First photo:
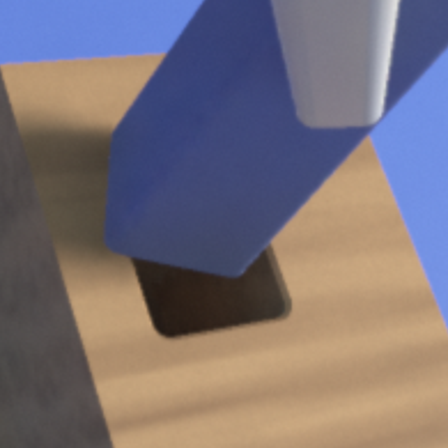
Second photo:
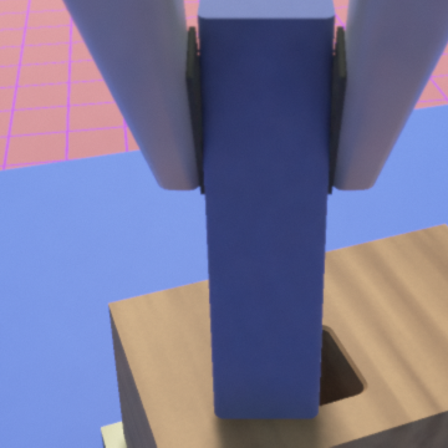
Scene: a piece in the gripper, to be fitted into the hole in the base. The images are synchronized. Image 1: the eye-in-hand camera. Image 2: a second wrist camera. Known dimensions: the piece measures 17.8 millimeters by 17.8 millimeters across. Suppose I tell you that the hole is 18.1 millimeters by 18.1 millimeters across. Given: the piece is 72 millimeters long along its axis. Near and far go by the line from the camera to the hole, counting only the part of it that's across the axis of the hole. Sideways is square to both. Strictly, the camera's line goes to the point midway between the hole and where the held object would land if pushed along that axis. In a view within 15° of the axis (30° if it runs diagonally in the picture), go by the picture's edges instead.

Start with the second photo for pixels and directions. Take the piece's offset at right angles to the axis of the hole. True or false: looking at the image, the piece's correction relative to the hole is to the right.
True
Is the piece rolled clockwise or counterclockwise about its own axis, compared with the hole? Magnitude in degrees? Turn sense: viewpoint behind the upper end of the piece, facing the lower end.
Clockwise, 21 deg
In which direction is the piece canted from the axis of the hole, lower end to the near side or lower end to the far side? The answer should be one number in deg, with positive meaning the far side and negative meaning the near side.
0
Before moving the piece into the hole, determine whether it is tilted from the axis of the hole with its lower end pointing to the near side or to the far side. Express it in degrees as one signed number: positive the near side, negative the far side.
0
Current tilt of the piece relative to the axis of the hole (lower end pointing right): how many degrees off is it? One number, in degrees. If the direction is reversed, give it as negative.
0
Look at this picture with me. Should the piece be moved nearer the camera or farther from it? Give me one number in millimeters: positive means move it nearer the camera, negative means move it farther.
-4 mm
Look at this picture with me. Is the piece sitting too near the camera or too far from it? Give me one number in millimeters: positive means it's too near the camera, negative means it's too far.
+4 mm
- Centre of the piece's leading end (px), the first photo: (177, 200)
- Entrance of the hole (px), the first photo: (203, 257)
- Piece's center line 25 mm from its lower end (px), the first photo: (262, 94)
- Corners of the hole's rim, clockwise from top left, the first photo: (114, 199), (244, 183), (291, 314), (159, 338)
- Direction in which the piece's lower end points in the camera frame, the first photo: [-0.47, 0.54, 0.70]
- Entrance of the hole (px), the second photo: (300, 368)
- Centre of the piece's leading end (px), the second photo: (266, 380)
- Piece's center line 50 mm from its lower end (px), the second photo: (266, 133)
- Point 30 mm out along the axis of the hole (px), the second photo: (304, 233)
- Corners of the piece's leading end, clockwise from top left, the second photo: (218, 345), (314, 345), (319, 418), (213, 418)
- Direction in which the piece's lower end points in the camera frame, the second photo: [0.00, 0.86, 0.50]
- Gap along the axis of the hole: 1 mm
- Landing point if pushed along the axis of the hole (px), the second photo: (266, 384)
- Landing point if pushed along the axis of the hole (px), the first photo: (173, 205)
